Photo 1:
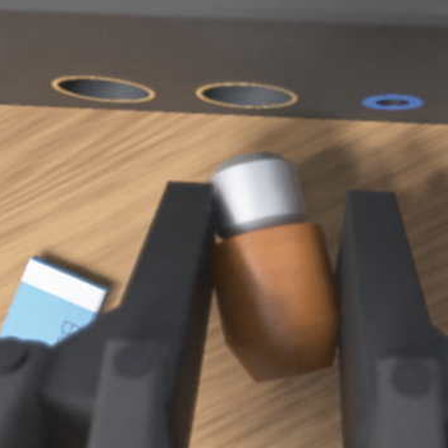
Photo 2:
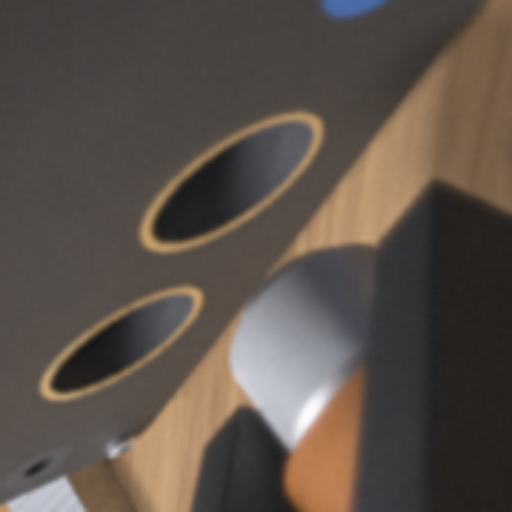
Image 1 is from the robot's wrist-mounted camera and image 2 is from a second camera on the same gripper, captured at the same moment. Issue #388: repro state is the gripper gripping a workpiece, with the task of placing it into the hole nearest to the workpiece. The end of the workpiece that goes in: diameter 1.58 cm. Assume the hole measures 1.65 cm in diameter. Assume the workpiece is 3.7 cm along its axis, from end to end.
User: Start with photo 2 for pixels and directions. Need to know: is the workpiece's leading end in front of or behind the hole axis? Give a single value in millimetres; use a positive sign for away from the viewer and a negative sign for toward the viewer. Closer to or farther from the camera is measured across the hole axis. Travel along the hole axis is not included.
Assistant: -2.5
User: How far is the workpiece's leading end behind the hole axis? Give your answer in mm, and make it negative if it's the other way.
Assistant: -2.5
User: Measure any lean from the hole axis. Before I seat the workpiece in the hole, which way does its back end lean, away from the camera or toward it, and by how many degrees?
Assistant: Toward the camera, by 18 degrees.
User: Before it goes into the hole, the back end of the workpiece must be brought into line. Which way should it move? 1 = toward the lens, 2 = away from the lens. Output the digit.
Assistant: 2
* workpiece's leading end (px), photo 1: (248, 163)
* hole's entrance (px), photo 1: (246, 96)
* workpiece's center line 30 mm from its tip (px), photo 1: (284, 332)
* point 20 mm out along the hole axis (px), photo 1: (240, 207)
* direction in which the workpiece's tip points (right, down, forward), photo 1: [-0.20, -0.96, 0.19]
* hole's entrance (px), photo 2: (233, 184)
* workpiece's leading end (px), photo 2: (299, 299)
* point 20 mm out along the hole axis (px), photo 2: (367, 372)
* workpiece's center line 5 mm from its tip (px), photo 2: (333, 340)
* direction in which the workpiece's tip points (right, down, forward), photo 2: [-0.57, -0.67, 0.48]
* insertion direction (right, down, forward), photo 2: [-0.57, -0.80, 0.20]
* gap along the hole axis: 12.3 mm
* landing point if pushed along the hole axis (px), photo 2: (217, 182)
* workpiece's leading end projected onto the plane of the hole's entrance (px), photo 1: (252, 93)
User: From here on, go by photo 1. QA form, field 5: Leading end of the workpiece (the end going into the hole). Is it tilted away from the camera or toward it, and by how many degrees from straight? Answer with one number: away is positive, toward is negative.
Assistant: 11°
